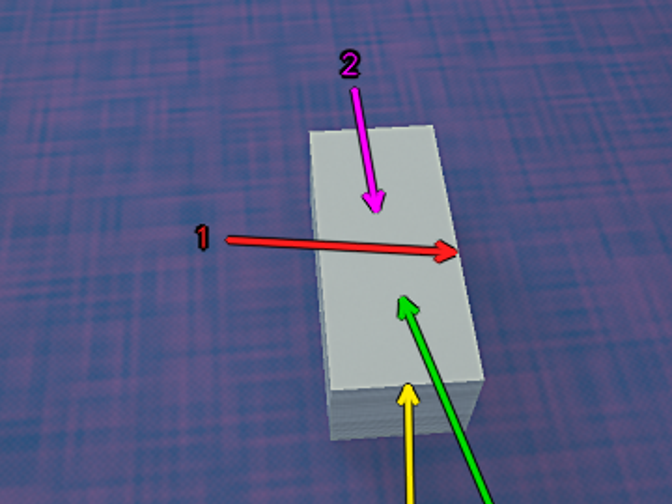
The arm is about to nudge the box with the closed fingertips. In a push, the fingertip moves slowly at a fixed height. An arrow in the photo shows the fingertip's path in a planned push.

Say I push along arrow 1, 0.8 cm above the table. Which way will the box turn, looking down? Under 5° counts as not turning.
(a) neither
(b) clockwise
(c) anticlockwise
b
